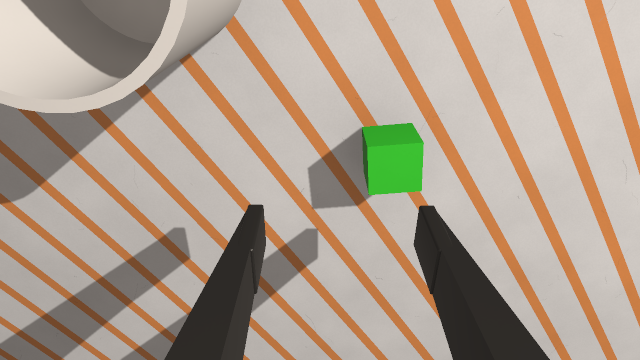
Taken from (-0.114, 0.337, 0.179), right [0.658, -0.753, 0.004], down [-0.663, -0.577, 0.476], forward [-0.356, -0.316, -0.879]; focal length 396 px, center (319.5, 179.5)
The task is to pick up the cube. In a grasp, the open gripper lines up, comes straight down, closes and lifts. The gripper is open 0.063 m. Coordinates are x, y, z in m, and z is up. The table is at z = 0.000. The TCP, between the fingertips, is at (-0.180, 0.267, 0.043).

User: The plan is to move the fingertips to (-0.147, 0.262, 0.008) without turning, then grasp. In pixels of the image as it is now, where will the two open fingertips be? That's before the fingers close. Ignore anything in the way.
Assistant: (324, 144) and (459, 145)

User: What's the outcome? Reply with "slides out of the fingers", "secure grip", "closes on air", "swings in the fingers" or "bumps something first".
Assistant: secure grip

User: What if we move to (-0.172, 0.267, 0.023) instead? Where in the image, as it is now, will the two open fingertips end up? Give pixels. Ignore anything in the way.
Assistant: (279, 189) and (418, 190)

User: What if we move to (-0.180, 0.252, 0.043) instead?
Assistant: (292, 243) and (439, 244)
